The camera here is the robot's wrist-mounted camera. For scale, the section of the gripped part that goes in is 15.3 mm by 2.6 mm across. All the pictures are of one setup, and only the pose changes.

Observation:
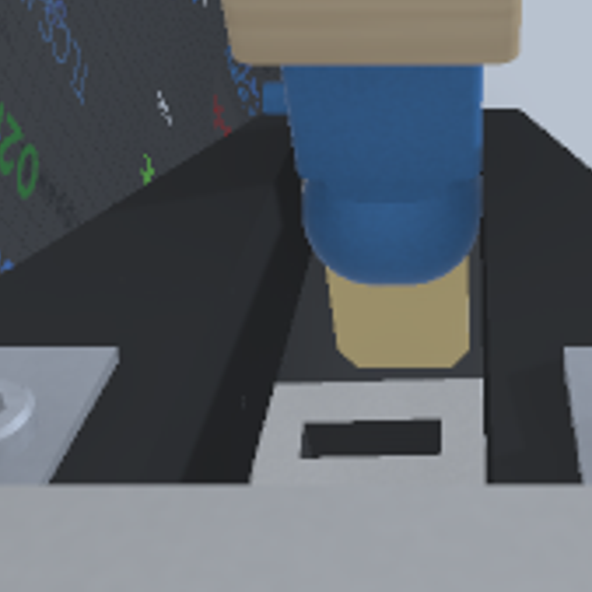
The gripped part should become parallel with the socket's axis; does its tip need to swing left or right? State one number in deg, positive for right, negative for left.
1
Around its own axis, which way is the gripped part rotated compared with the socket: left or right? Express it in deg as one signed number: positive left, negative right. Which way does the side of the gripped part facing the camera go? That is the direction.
1
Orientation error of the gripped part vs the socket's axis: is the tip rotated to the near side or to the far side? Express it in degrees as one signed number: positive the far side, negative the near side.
-2
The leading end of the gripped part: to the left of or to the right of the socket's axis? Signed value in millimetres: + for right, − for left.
5.4
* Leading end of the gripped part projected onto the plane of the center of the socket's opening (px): (410, 406)
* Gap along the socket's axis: 10.7 mm

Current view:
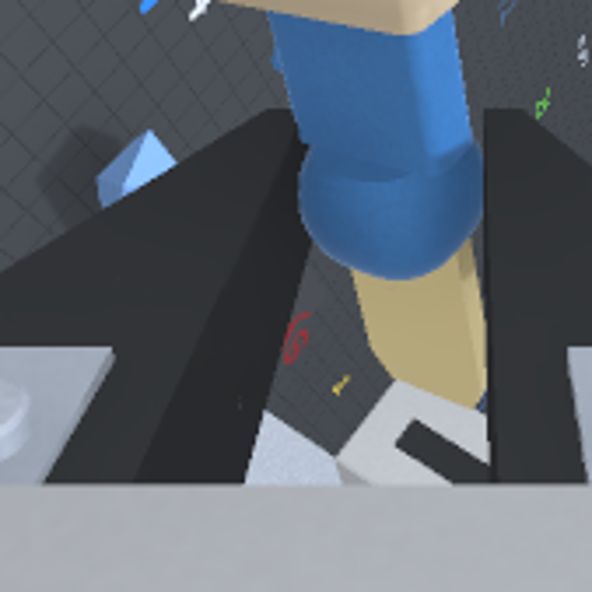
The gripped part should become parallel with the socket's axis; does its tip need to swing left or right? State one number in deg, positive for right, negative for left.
-3
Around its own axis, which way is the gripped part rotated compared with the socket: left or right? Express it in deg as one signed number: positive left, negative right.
-3
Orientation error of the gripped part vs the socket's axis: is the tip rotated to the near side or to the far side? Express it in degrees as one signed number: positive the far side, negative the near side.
-15
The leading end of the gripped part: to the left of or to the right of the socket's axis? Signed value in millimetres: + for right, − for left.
-1.1
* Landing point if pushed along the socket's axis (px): (448, 475)
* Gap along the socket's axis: 23.4 mm

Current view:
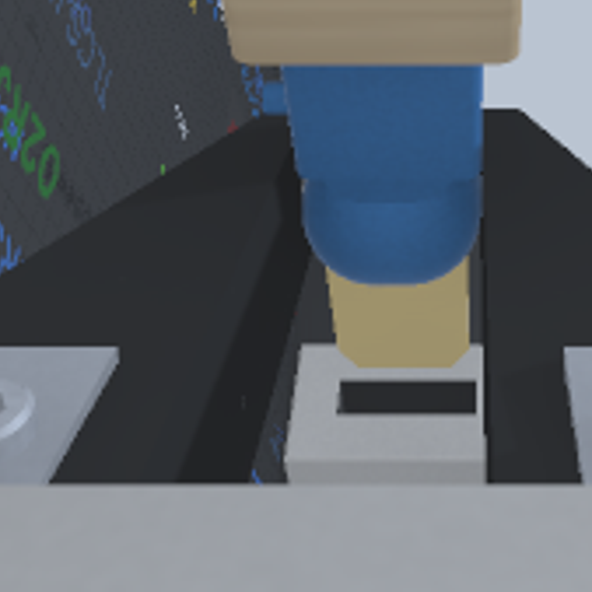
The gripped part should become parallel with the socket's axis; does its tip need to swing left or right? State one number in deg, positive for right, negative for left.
0
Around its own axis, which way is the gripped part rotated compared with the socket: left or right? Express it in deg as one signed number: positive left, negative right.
0
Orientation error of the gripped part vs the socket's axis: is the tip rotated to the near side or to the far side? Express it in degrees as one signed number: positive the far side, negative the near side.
0
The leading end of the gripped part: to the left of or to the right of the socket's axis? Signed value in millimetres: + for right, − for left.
0.0
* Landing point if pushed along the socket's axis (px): (407, 397)
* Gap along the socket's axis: 7.9 mm

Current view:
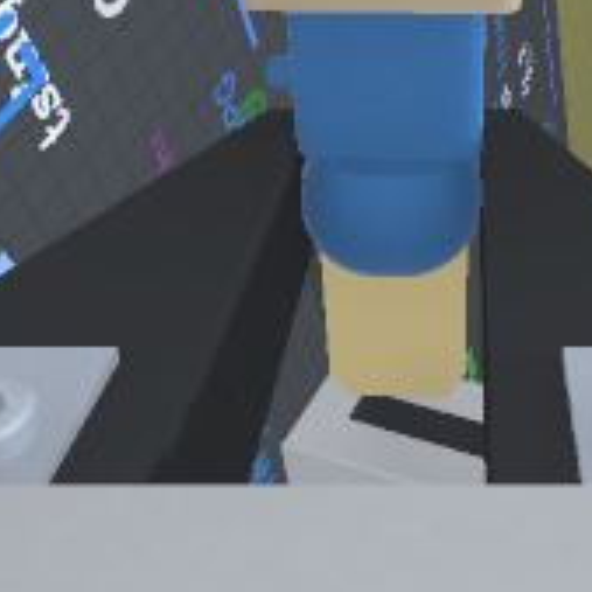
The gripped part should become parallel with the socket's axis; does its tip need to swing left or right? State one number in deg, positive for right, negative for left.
3
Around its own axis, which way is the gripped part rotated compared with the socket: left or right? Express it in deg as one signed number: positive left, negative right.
-21
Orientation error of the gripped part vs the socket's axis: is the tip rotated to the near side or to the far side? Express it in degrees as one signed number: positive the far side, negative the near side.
1
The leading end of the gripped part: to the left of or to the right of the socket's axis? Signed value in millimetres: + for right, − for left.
-2.3
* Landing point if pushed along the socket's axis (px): (402, 416)
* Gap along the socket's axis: 4.3 mm

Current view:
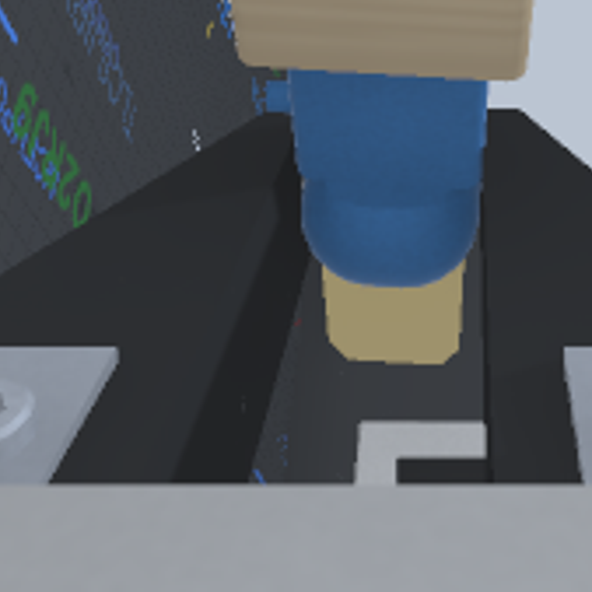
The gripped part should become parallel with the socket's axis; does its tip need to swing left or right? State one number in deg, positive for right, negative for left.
2
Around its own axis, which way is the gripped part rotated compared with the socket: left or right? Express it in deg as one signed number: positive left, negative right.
3
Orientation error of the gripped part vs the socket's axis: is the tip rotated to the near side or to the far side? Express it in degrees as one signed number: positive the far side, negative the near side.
1
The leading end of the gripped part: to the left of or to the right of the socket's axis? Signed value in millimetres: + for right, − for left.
-7.6
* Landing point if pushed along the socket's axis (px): (403, 477)
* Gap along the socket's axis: 29.8 mm

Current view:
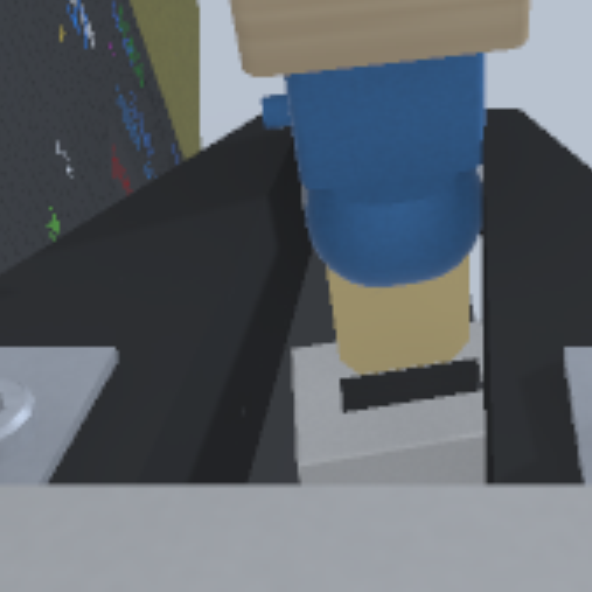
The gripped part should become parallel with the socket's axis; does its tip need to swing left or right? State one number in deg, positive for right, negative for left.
0
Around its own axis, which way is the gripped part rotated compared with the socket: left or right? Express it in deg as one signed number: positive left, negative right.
0
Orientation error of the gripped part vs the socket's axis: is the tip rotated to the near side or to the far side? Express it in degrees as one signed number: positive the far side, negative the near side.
0
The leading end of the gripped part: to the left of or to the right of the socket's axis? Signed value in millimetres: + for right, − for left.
-0.6
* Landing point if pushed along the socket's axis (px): (406, 383)
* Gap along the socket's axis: 4.8 mm

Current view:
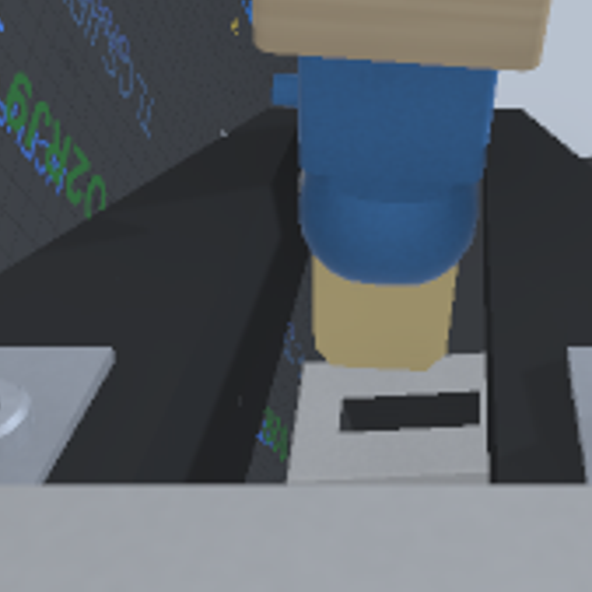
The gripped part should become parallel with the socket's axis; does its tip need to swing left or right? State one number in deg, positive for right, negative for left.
11
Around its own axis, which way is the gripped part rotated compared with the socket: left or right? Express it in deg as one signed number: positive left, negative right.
0
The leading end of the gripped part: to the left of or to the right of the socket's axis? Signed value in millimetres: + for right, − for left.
-2.0
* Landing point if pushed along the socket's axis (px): (389, 397)
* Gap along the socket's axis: 7.6 mm

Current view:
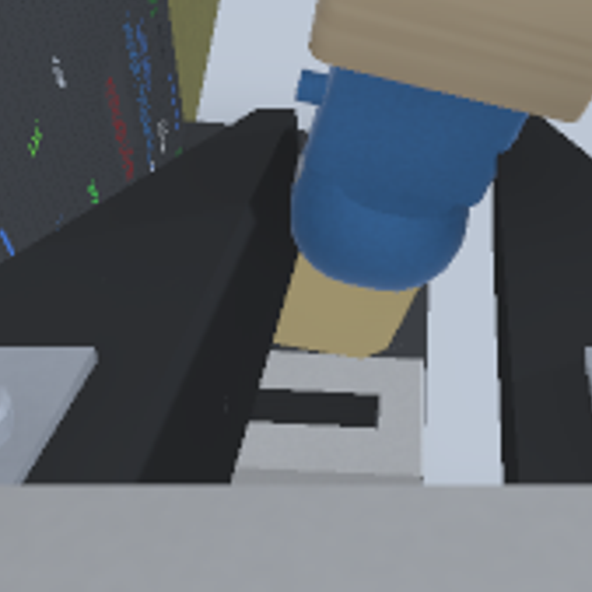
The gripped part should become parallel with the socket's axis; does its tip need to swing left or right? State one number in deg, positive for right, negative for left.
10
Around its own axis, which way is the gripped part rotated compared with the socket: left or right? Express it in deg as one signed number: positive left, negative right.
2
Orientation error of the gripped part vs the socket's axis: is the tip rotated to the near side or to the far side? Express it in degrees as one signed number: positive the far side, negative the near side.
2
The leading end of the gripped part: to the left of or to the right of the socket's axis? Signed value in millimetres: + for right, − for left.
0.2
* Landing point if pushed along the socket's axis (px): (313, 395)
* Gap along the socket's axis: 11.7 mm
